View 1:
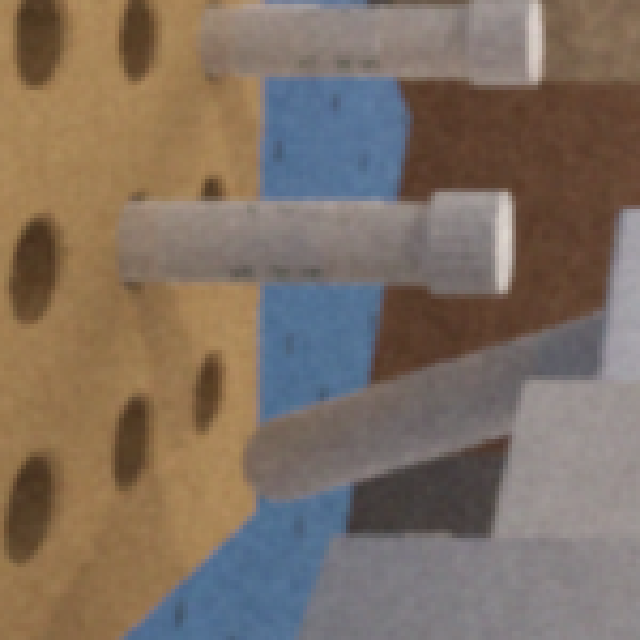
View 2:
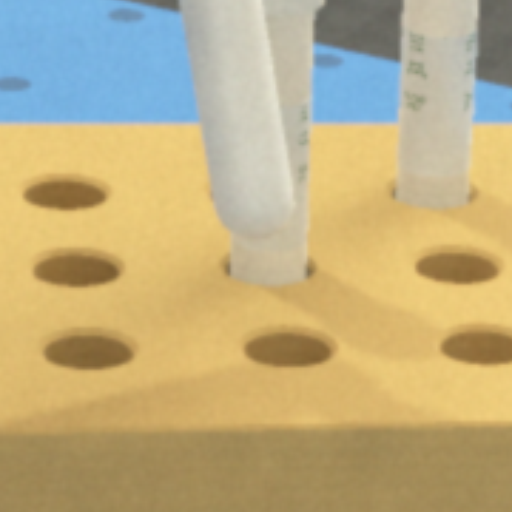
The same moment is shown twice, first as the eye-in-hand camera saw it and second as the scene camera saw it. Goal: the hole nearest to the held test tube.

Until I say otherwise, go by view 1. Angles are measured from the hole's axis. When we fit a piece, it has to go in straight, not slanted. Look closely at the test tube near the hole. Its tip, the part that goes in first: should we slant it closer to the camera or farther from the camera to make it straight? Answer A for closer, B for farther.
A
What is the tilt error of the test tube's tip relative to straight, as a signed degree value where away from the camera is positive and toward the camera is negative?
+14°
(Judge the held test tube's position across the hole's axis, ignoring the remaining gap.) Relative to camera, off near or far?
Near
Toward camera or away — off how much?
2.8 mm toward the camera.
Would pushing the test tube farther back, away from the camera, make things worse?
No
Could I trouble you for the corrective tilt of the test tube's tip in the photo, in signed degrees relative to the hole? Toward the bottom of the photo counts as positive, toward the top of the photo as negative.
-16°
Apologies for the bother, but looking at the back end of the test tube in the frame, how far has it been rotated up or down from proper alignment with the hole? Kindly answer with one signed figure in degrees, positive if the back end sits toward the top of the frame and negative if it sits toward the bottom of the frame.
+16°
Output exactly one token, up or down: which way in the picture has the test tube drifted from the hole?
down
